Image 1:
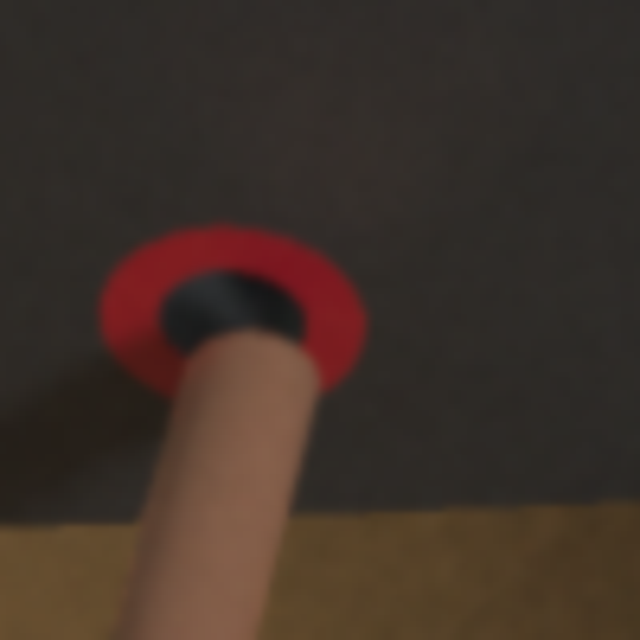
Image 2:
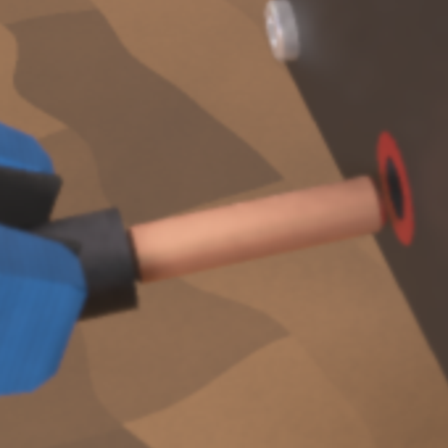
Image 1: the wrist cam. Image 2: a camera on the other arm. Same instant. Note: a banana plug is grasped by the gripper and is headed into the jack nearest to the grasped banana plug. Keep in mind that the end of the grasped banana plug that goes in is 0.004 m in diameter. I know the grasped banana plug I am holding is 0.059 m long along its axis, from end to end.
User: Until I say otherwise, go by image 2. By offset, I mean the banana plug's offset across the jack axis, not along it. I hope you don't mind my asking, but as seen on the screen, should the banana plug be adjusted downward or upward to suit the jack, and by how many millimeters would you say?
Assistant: Upward, 0.7 mm
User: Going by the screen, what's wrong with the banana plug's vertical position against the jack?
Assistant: It's low
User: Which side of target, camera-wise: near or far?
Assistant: Near.
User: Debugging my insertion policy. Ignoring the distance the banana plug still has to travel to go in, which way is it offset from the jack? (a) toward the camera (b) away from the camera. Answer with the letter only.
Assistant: a
